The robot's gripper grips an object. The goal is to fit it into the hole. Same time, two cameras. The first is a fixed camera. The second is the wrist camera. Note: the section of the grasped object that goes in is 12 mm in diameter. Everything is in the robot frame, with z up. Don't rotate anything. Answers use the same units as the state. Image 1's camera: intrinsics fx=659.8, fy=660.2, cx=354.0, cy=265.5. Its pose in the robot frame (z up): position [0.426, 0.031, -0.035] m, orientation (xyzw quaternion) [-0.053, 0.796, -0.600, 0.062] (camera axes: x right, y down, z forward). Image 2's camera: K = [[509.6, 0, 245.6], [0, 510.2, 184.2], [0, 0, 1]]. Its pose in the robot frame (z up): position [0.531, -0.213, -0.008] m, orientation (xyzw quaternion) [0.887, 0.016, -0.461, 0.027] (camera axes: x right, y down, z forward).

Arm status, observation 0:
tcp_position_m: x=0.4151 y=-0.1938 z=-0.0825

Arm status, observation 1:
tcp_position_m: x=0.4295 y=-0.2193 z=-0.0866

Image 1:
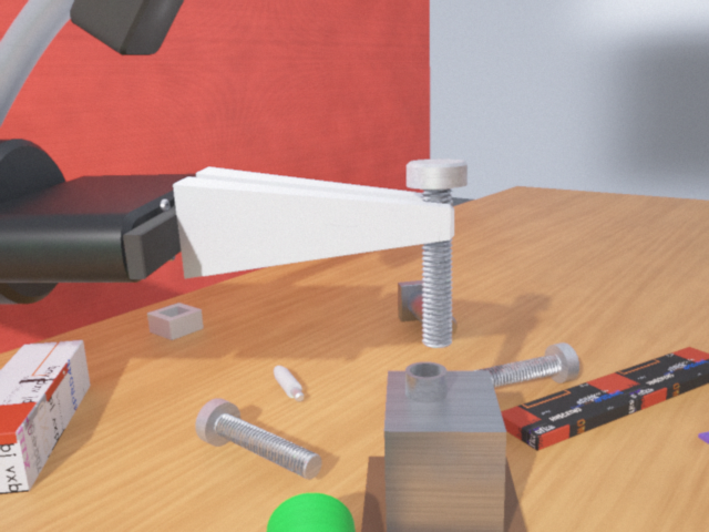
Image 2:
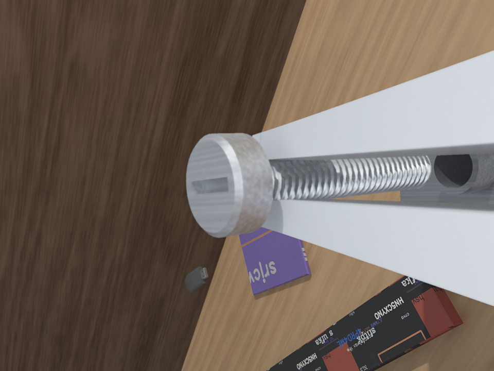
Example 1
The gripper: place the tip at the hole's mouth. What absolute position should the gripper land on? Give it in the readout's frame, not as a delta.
x=0.4341 y=-0.2188 z=-0.0983
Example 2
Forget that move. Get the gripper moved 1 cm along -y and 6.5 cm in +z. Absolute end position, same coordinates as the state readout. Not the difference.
x=0.4295 y=-0.2293 z=-0.0216
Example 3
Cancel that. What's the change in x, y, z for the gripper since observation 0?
x=0.0144 y=-0.0255 z=-0.0041
